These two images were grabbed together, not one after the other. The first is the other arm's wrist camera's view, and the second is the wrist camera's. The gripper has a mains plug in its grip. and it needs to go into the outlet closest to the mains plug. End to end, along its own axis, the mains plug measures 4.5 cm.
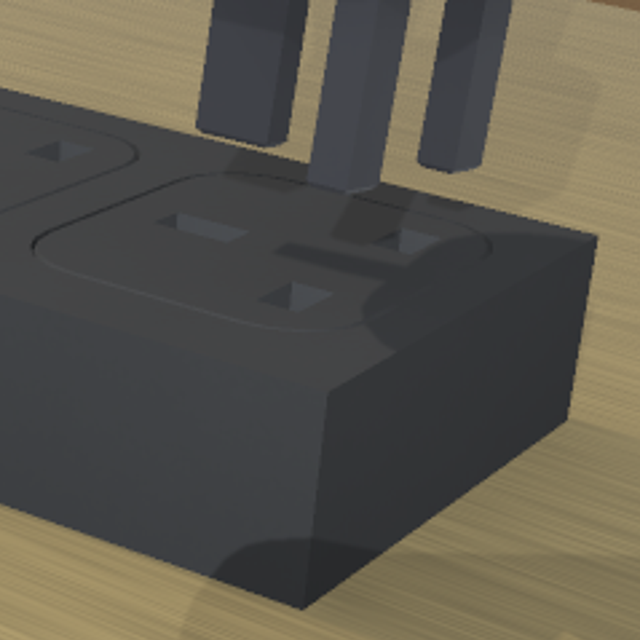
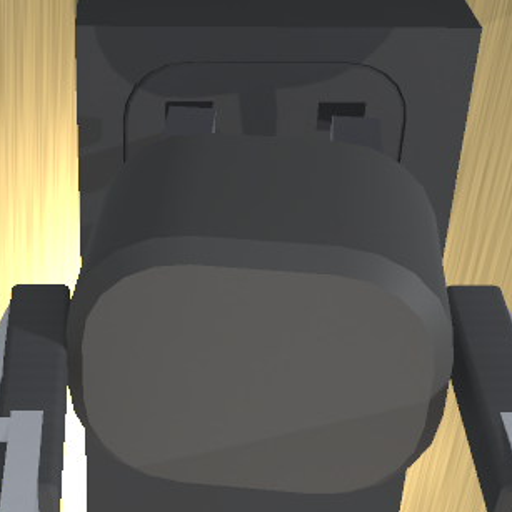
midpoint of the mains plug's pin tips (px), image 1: [308, 156]
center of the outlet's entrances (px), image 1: [267, 244]
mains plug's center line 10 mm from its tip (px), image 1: [325, 48]
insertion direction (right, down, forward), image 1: [-0.07, 0.88, 0.48]
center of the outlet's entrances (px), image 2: [260, 173]
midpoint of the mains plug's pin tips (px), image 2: [268, 184]
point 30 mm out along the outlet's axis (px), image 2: [281, 286]
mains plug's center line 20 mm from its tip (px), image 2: [262, 261]
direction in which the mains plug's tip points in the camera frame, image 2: [0.12, -0.54, 0.83]
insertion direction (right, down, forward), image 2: [-0.01, -0.55, 0.84]
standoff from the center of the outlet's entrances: 10 mm
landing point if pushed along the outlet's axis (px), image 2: [262, 152]
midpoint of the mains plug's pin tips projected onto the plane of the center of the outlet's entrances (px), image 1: [298, 253]
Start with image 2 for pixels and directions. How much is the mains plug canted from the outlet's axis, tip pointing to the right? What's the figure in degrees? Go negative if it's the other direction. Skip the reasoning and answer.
7
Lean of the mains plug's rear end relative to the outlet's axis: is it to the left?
yes
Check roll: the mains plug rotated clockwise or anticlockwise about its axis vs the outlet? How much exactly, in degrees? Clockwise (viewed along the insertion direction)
0°
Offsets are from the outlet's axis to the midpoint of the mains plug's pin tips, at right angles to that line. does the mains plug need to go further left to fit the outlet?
yes
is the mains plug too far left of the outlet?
no
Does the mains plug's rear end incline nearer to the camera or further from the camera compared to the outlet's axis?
nearer
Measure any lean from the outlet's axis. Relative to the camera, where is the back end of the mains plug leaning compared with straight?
Toward the camera
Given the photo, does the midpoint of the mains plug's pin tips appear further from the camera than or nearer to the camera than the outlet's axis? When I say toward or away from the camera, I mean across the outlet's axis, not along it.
nearer
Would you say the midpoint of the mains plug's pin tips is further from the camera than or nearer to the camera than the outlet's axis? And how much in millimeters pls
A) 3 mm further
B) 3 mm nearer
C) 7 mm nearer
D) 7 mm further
B
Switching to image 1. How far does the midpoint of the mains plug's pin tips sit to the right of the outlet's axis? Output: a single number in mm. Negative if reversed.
3
